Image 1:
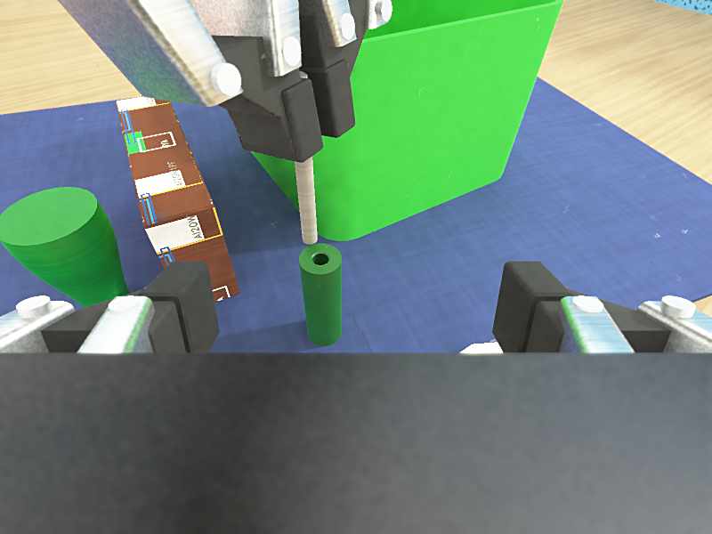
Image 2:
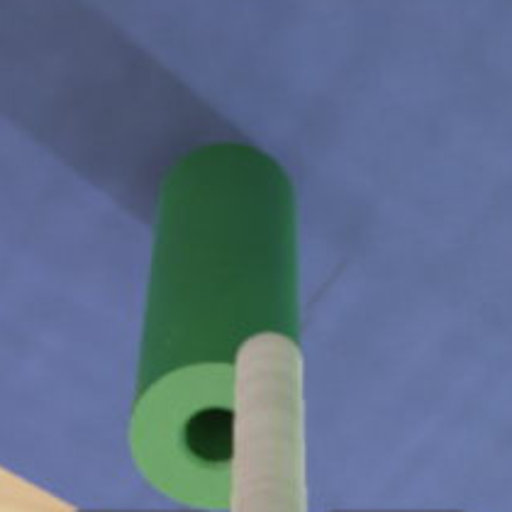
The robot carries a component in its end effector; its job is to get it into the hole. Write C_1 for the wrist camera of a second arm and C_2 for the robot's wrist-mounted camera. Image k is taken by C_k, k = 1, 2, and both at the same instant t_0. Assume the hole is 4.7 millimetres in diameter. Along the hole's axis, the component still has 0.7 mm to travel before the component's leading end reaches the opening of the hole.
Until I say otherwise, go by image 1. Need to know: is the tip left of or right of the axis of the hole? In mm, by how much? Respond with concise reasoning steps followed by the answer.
Tip at (310, 239), hole at (320, 258)
Gap along the axis ≈ 0.7 mm
Pushed straight in, it lands at (310, 241)
Its miss has a component of 9.0 px left
Scale that way ≈ 3.39 px/mm
Offset = 9.0 / 3.39 = 2.7 mm
=> left, 2.7 mm
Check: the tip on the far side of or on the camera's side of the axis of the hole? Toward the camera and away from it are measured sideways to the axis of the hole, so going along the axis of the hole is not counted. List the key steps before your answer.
Image 1: tip at (310, 239), hole at (320, 258)
Image 2: tip at (269, 360), hole at (216, 438)
Let g be the gap along the axis, d the offset away from image 1's camera, and s the offset to the right in image 1
s ≈ -2.7 mm
In image 1 it looks 5.7 mm out along the axis: 0.69 g + 0.72 d + 0.01 s = 5.7
In image 2 it looks -5.6 mm out along the axis: 0.54 g - 0.59 d + 0.6 s = -5.6
Solving: g = 0.6 mm, d = 7.3 mm
=> far side
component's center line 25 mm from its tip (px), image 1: (304, 168)
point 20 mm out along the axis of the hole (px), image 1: (317, 203)
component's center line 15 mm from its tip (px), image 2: (268, 482)
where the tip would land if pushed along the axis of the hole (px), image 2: (269, 355)
